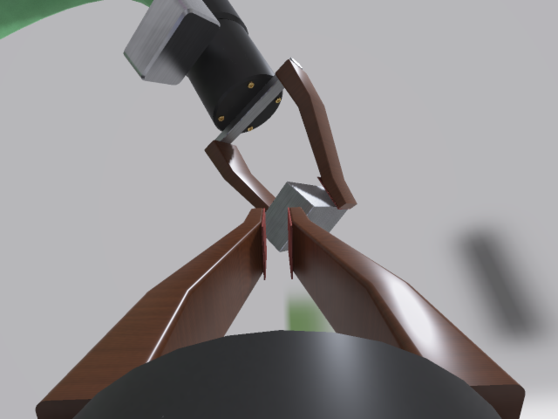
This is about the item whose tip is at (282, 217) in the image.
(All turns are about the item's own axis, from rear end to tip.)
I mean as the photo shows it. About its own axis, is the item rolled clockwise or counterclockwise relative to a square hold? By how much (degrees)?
16° counterclockwise
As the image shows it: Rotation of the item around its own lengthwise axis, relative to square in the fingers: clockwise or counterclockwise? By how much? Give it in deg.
16° counterclockwise
